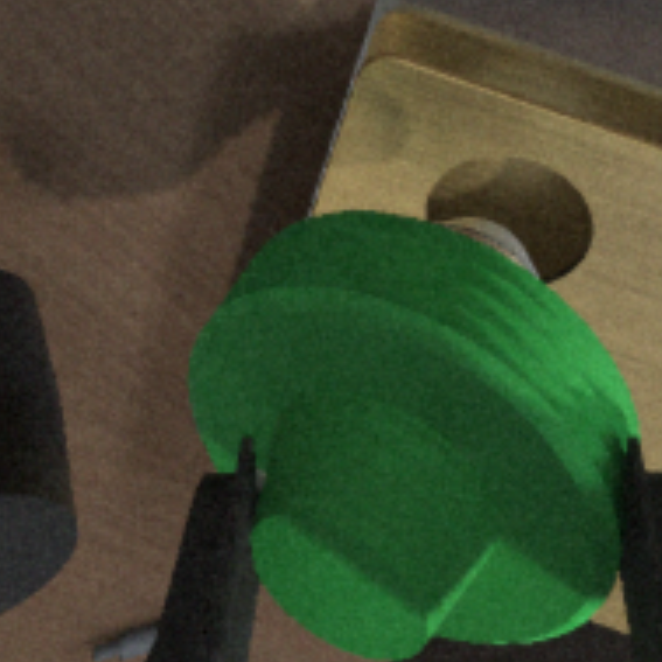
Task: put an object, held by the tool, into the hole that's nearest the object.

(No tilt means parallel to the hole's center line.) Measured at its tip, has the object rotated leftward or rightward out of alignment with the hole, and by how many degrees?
Rightward, 12.5°

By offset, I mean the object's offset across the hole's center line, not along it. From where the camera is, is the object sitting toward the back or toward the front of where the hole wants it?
front

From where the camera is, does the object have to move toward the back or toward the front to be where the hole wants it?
back

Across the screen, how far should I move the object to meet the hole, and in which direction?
3.3 mm to the right

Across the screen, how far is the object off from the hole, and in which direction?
3.3 mm to the left
